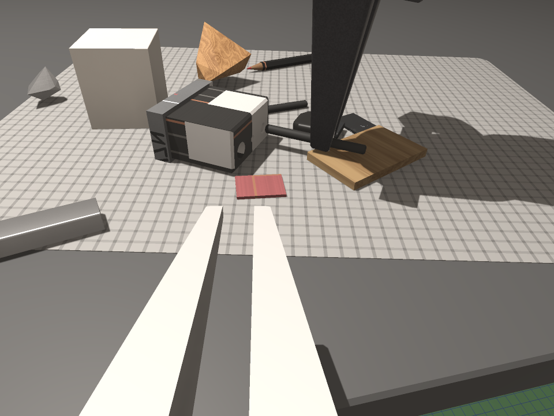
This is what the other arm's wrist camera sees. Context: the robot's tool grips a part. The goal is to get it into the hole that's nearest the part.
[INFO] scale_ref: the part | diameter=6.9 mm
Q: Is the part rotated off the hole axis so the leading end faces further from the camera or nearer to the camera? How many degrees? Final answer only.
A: 0 degrees
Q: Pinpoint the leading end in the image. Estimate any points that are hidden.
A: (266,128)
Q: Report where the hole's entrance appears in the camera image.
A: (263,127)
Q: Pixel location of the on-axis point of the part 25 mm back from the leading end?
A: (297,135)
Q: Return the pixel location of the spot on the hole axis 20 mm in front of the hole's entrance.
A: (287,133)
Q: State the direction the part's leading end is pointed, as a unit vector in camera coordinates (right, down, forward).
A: [-0.93, -0.26, 0.27]
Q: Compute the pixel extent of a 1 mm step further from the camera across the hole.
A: 0.5
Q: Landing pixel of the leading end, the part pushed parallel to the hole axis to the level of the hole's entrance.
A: (263,127)
